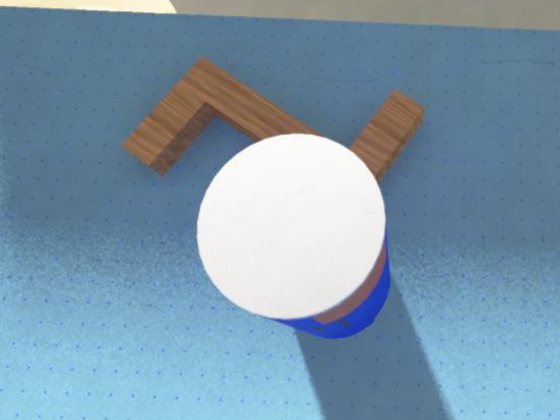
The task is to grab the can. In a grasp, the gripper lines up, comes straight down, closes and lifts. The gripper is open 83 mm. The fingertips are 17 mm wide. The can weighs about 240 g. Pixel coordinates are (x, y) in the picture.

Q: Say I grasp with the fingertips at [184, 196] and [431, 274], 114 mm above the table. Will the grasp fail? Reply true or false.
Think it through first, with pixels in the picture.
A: Way in: clear.
The fingers overlap it by 20 mm from their tips.
Width at the pads: 52 mm
Once gripped, the pads press on it head-on.
Weight: about 240 g
Center of mass: [320, 260], 1 mm horizontally from the middle of where it's gripped
The pads can hold that.
Answer: false
